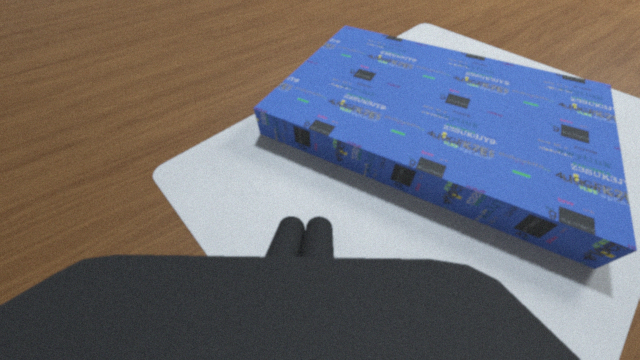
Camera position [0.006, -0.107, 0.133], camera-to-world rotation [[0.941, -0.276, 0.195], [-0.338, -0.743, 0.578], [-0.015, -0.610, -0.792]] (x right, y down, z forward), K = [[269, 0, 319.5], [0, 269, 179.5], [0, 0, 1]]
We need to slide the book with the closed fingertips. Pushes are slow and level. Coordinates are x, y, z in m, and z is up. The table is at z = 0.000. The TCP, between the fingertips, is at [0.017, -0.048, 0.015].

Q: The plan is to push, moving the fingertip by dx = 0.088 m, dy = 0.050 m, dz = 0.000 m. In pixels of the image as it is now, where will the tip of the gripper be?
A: [409, 124]

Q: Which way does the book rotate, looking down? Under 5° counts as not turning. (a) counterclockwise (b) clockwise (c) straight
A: c
